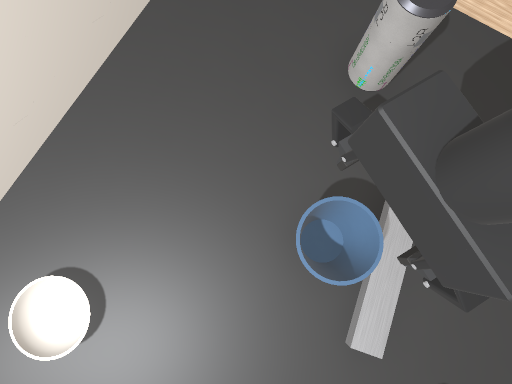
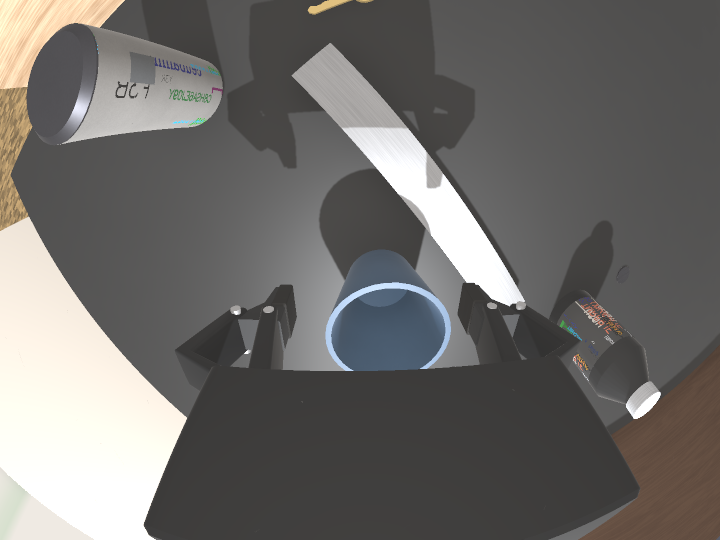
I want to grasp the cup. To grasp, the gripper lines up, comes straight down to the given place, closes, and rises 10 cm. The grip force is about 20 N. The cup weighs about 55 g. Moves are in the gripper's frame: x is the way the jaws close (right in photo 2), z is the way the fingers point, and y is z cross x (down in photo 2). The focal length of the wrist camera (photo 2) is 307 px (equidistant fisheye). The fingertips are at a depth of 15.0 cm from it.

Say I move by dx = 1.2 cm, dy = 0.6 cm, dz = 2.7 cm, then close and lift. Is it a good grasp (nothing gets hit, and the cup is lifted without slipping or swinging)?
No.

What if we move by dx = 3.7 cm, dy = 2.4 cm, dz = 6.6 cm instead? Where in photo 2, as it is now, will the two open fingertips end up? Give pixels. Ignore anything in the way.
(366, 280) and (476, 279)

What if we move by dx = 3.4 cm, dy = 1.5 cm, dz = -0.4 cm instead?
(363, 330) and (513, 323)
